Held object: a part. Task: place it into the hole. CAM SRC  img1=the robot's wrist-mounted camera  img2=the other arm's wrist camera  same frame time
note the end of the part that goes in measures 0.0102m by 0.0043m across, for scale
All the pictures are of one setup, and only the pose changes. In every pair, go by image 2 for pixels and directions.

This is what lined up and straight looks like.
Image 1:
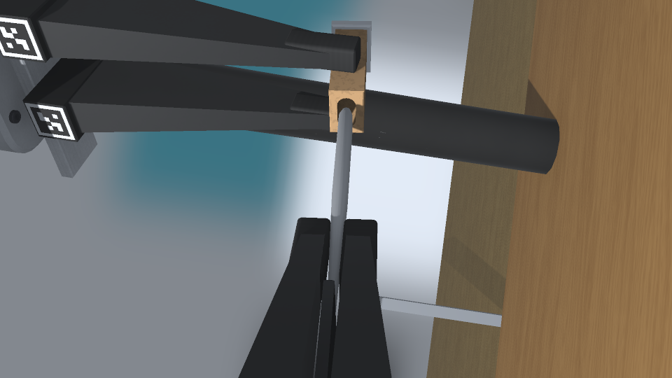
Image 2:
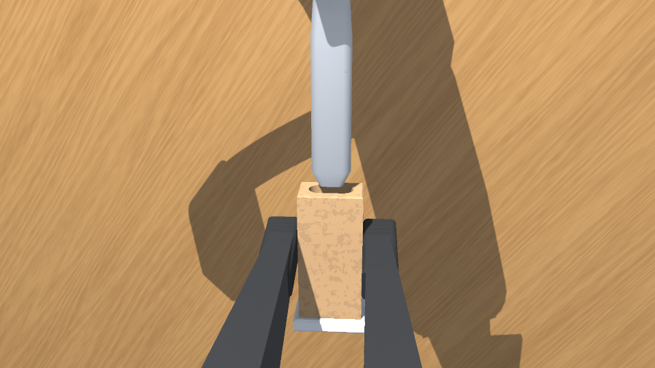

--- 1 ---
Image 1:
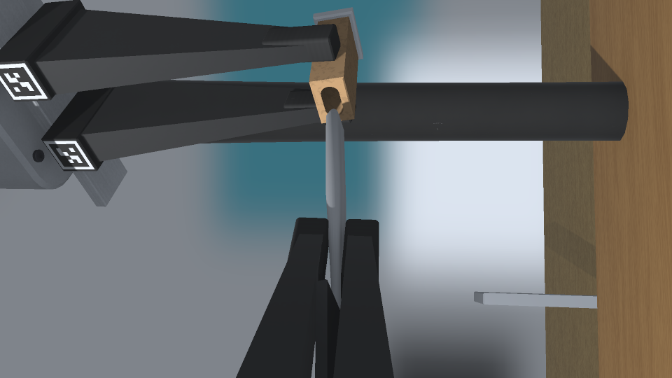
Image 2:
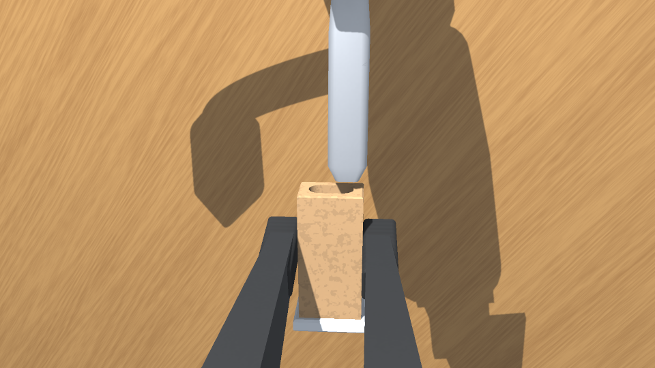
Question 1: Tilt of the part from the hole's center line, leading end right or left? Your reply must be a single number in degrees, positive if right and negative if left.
0
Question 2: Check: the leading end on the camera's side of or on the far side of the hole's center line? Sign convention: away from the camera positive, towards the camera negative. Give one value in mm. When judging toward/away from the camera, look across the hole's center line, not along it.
0.0
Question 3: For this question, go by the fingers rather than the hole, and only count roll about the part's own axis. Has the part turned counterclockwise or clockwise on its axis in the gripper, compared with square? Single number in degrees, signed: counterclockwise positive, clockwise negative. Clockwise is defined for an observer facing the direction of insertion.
13
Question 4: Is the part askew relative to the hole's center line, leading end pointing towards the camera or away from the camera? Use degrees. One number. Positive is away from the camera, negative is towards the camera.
-4
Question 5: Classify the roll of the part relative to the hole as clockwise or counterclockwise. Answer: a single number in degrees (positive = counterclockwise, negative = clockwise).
1
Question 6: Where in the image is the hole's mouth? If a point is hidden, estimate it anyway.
(331,189)
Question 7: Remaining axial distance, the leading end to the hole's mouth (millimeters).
2.4 mm

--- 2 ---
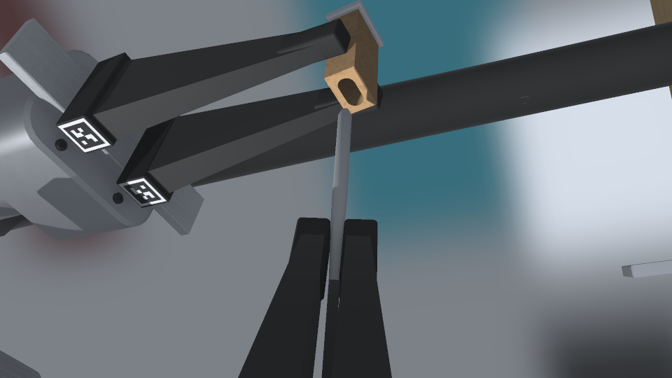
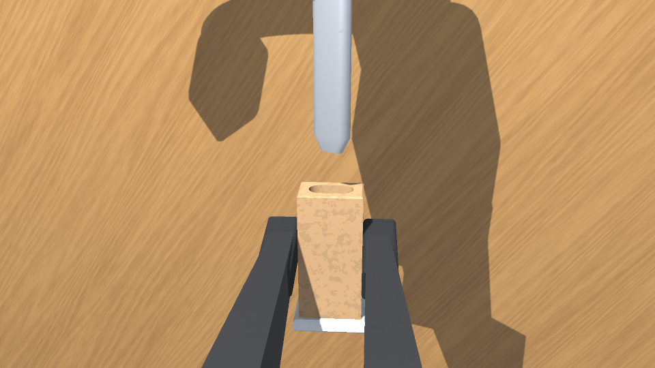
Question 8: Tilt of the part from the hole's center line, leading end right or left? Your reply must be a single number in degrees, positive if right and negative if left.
0
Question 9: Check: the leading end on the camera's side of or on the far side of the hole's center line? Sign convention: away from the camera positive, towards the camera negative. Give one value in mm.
-1.7
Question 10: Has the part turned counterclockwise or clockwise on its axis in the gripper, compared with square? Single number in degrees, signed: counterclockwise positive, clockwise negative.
-4
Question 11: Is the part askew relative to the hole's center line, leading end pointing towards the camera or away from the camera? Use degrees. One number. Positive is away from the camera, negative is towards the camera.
-1
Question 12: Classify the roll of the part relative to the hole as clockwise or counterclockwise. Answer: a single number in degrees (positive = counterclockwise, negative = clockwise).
-31
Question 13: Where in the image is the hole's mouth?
(331,189)
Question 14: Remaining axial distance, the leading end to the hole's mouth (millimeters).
11.0 mm

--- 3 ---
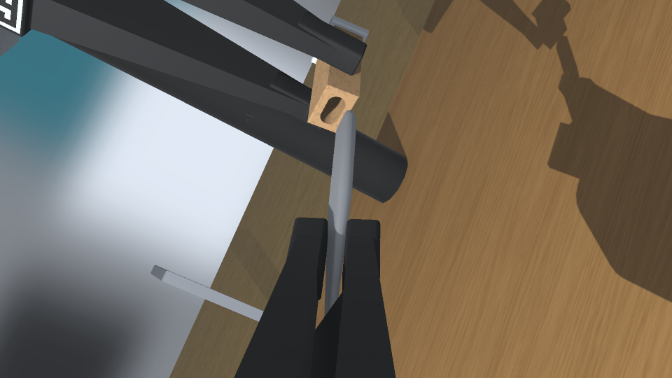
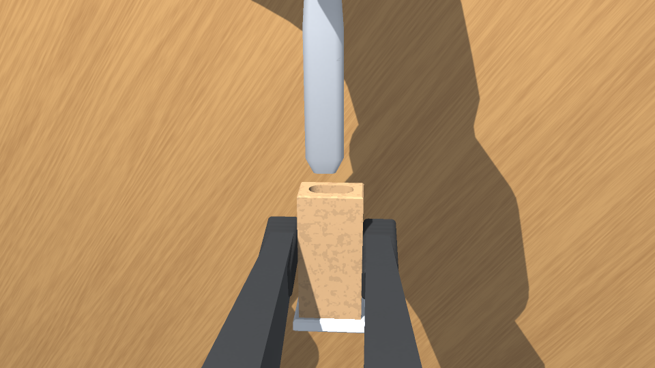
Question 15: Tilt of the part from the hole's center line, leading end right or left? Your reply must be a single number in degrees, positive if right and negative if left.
0
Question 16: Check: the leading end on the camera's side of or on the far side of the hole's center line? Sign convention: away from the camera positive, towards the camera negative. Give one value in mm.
4.5
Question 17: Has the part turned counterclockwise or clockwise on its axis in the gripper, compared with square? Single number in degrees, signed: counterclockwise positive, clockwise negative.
-23
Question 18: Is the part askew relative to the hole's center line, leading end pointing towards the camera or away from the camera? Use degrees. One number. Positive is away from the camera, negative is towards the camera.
0
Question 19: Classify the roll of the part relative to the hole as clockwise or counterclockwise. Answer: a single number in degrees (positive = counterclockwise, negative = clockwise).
1
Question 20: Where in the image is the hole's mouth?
(331,189)
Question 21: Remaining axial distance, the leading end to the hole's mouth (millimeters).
3.2 mm

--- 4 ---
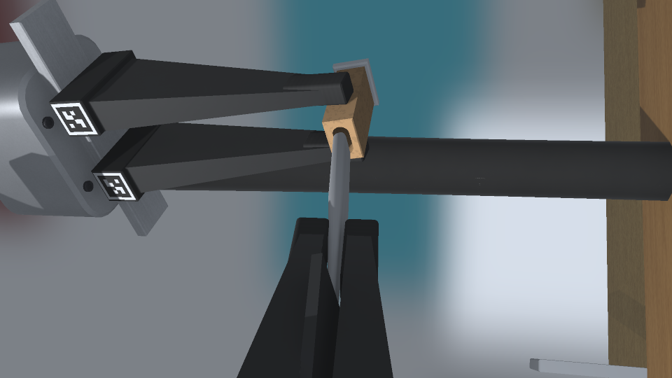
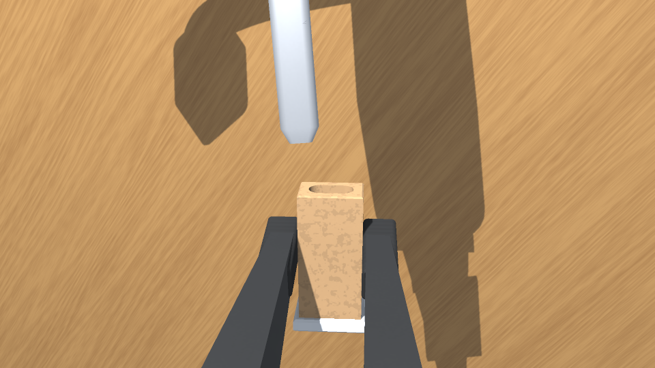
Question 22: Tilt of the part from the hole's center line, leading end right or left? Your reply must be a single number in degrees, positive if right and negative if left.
4
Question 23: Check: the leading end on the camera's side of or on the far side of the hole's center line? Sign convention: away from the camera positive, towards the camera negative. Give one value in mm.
4.2
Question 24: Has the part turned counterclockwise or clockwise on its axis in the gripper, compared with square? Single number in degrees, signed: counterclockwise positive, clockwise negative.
13
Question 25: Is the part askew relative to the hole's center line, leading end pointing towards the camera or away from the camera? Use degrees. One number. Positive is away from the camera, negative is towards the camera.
-8
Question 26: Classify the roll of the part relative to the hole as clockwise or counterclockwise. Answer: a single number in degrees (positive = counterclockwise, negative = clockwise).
-1
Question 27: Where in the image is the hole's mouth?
(331,189)
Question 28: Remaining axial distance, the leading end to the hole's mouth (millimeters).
11.6 mm
